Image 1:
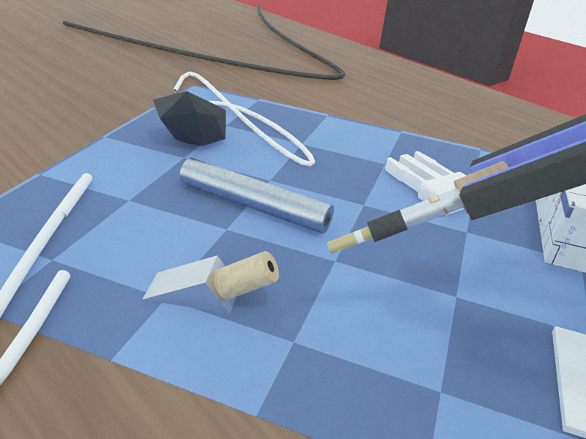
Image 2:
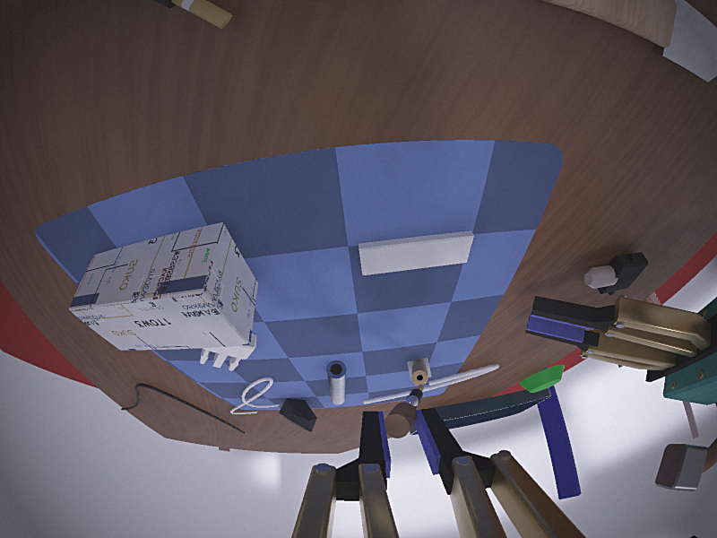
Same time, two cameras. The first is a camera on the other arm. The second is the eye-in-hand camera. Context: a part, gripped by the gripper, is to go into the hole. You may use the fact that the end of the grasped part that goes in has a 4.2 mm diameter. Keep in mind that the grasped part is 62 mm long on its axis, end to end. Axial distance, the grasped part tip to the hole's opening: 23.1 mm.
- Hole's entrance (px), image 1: (270, 266)
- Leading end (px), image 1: (329, 248)
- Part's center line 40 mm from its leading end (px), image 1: (442, 204)
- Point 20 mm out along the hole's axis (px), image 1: (320, 247)
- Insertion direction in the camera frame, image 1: [-0.86, 0.35, 0.37]
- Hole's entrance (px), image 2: (419, 377)
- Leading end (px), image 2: (421, 387)
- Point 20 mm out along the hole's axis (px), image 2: (420, 387)
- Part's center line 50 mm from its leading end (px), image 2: (402, 416)
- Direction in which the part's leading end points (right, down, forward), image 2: [0.36, 0.09, 0.93]
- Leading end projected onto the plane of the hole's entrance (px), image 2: (420, 376)
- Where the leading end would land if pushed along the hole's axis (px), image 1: (272, 269)
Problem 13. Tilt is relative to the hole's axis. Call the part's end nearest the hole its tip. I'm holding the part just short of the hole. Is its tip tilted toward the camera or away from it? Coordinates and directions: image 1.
Toward the camera.
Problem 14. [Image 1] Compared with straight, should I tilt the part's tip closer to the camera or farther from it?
Farther from the camera.
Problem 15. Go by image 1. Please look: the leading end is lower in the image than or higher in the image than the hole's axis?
Lower
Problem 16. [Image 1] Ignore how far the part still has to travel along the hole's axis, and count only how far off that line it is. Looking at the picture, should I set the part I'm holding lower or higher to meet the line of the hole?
higher
